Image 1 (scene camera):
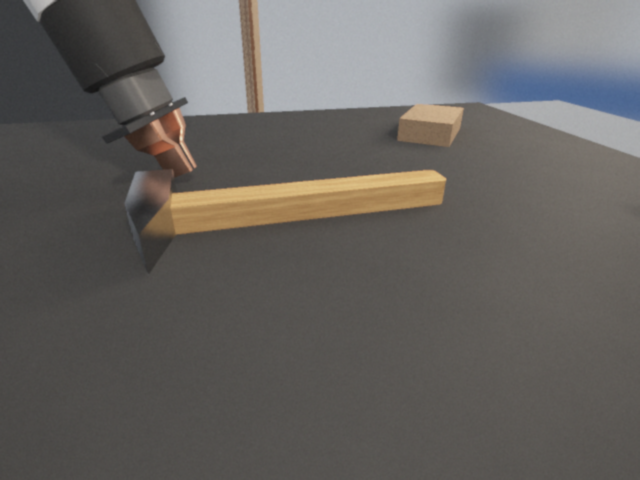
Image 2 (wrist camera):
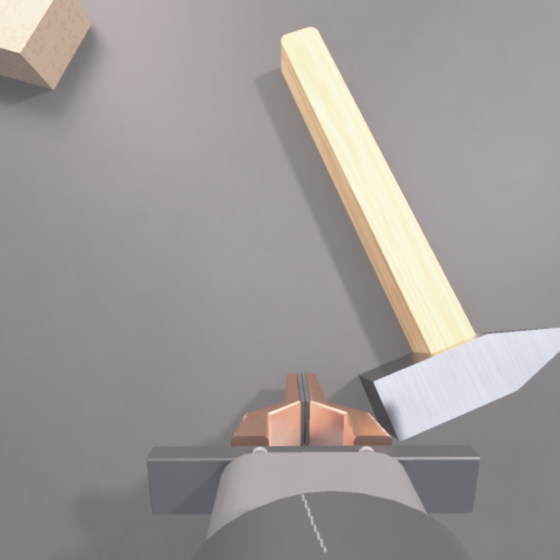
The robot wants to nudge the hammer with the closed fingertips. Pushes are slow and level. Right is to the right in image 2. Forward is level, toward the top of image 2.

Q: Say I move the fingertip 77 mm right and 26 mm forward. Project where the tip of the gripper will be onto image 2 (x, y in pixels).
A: [447, 340]

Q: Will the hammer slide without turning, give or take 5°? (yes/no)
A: yes

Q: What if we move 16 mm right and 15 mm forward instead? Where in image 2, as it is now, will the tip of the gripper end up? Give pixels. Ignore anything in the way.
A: [330, 362]
